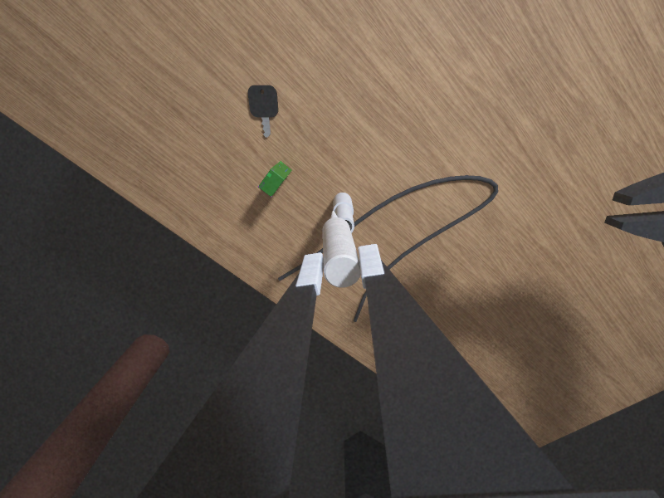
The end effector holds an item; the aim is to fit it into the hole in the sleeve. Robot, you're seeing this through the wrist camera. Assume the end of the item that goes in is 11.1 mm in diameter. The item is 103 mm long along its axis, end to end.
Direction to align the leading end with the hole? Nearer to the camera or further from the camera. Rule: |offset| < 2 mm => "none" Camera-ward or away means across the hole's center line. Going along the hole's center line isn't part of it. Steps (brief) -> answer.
Leading end at [333, 212], hole at [344, 226]
Gap along the axis ≈ 2.2 mm
Pushed straight in, it lands at [333, 211]
Its miss has a component of 16.0 px nearer to the camera
Scale that way ≈ 1.09 px/mm
Offset = 16.0 / 1.09 = 14.7 mm
So: Further
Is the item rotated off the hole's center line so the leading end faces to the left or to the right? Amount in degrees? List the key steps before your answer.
Leading end at [333, 212]
50 mm back along its center line: [336, 234]
If it were straight, that would be at [332, 234]
The difference has a component of 3.9 px to the right
At about 1.46 px/mm, that's 3.9 / 1.46 = 2.7 mm
Its tail end leans asin(2.7 / 50) = 3° that way, so its leading end points to the left
So: Left, 3°
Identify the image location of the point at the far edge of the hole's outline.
[344, 233]
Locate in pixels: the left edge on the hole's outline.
[337, 227]
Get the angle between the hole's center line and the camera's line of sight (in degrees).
21°
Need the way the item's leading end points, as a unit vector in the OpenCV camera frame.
[-0.04, -0.42, 0.90]
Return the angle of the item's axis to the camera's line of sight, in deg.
18°
